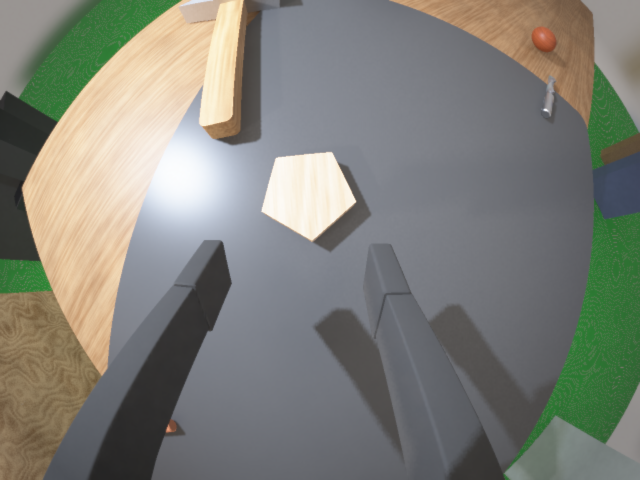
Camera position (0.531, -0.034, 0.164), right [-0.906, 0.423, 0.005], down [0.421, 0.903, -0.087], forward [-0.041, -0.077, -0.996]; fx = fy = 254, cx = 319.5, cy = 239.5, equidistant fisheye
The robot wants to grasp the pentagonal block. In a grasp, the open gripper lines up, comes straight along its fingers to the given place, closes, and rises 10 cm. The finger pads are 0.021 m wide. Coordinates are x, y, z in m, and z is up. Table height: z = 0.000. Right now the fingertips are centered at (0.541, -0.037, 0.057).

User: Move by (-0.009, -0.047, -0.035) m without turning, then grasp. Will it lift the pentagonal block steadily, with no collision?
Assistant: No.
